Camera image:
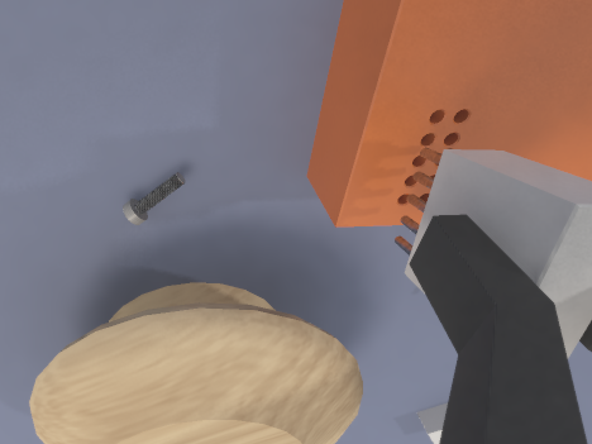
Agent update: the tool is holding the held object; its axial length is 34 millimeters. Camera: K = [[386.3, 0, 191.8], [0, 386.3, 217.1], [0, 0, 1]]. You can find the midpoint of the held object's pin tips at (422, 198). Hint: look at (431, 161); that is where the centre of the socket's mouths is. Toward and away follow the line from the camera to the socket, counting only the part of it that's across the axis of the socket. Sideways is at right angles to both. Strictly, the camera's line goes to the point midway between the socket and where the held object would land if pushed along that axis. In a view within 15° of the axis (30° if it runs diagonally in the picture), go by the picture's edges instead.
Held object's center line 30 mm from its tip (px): (545, 277)
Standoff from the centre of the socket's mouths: 6 mm
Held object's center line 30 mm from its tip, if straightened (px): (525, 308)
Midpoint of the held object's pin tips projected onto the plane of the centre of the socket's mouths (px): (408, 183)
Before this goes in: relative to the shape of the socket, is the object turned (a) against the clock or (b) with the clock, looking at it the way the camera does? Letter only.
b
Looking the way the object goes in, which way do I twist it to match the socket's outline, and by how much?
Counterclockwise, 3°
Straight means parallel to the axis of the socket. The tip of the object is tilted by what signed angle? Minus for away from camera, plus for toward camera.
-7°
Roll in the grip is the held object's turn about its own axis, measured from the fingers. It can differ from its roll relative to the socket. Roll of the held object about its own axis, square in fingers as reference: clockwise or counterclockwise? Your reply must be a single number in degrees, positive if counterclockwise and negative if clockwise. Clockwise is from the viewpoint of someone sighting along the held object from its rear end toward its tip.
-2
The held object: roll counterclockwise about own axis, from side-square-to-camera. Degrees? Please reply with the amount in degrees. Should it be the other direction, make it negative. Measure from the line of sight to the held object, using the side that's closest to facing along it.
29
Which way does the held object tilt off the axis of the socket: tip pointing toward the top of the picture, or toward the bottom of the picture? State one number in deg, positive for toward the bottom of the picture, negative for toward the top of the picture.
9
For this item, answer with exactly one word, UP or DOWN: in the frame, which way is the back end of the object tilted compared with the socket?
UP
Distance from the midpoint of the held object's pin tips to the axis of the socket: 6 mm
